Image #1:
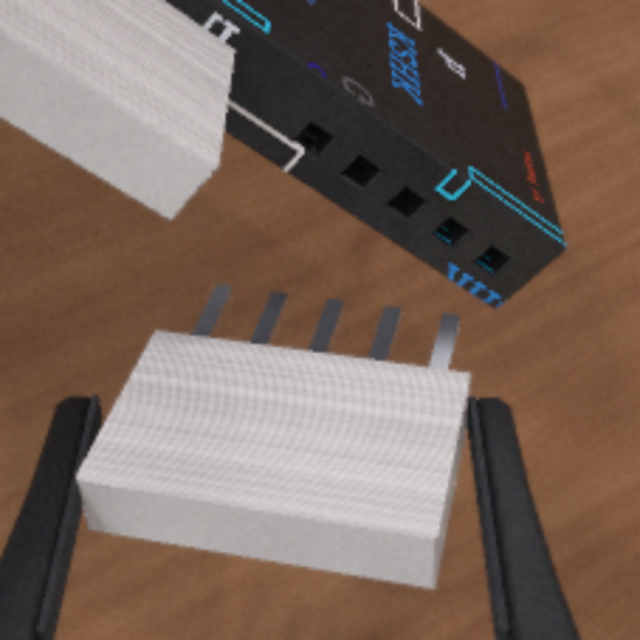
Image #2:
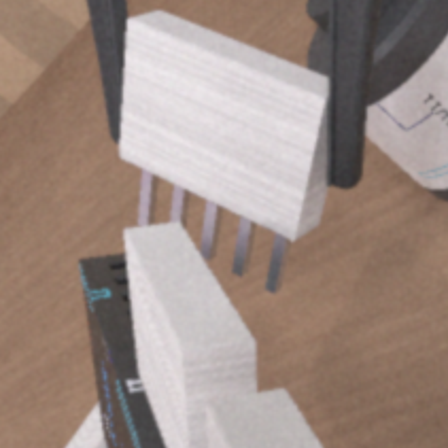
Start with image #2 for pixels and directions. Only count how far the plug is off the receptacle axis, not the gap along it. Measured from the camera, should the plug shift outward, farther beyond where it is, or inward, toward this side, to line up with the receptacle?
Inward

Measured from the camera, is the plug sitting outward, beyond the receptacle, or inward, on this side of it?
Outward

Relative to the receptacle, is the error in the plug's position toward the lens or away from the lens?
Away from the lens

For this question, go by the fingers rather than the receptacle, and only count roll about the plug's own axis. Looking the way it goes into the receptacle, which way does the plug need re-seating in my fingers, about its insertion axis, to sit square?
Clockwise

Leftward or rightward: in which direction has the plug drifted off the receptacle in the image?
Rightward

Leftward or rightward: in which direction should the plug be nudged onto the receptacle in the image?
Leftward

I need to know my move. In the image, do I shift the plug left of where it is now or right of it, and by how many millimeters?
Left of it, 15.7 mm

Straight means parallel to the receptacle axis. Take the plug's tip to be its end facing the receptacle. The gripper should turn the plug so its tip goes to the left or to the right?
So the tip goes to the right.

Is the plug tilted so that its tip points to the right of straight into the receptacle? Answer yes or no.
no

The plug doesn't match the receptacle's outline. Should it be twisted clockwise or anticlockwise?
clockwise

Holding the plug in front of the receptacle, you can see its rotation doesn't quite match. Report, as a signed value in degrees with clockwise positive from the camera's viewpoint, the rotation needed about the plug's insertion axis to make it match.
+40 degrees

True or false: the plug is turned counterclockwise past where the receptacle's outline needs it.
True

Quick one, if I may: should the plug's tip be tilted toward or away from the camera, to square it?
Toward

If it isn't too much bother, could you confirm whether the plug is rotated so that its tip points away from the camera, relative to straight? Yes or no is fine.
Yes
